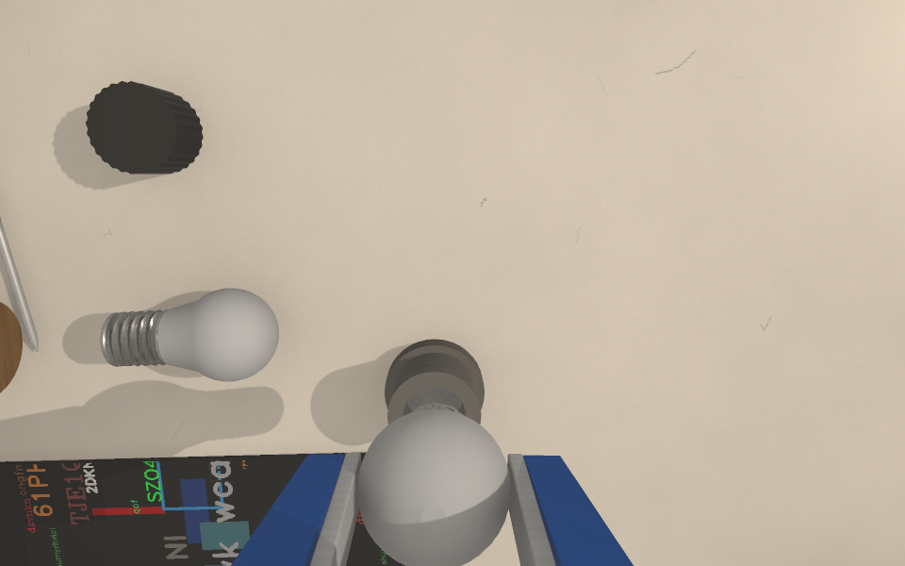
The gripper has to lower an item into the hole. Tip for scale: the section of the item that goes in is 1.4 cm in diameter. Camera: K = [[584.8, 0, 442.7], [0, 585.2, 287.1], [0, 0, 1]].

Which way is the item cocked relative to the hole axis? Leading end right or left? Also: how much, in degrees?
0°
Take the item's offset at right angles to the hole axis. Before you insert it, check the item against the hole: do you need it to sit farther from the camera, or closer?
Farther
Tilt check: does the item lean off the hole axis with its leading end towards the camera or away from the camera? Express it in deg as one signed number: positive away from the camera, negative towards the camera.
10
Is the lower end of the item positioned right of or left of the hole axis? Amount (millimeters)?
Right, 0.2 mm
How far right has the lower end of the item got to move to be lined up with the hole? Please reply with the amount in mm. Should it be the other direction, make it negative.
-0.2
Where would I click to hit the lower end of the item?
(435, 435)
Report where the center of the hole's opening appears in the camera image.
(434, 416)
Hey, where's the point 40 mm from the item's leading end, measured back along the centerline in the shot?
(433, 516)
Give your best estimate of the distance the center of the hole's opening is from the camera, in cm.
14.5 cm
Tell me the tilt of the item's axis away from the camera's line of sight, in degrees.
15°
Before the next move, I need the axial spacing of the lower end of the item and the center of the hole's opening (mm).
22.5 mm
